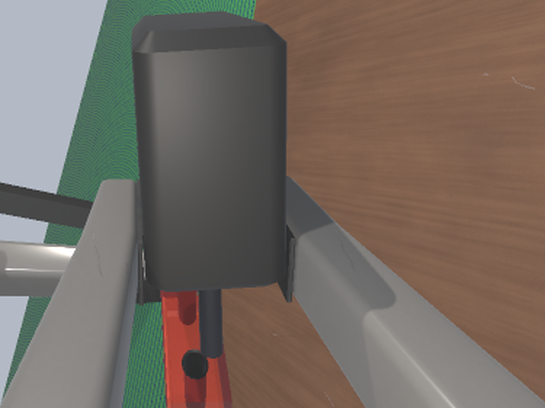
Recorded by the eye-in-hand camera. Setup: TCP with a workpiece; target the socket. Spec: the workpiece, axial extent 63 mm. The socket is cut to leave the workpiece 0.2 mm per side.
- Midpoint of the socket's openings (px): (190, 316)
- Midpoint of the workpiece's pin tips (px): (203, 312)
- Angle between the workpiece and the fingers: 91 degrees
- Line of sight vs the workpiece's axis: 48 degrees
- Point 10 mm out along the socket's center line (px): (189, 292)
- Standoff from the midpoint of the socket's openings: 7.4 mm
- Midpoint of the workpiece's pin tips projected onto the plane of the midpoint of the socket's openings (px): (203, 329)
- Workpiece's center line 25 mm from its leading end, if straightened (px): (204, 239)
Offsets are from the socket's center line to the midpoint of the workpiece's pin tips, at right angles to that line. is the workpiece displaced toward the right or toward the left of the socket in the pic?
toward the right
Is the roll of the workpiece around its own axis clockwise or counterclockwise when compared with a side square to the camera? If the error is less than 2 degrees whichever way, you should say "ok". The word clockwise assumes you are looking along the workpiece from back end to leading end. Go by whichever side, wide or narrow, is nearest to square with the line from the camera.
Counterclockwise
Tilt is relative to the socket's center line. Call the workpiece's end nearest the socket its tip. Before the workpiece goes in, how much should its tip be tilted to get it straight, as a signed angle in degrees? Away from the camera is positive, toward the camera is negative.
+21°
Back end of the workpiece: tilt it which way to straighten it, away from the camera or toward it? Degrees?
Toward the camera, 21°
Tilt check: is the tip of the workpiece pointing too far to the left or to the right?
right
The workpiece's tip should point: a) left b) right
a
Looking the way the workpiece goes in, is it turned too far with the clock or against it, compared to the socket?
Against it
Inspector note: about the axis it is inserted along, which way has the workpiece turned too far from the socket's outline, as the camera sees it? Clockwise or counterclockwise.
counterclockwise
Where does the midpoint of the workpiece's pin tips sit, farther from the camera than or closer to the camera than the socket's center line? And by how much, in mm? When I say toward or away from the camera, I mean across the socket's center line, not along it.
2.6 mm closer
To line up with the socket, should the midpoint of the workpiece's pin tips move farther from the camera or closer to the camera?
Farther
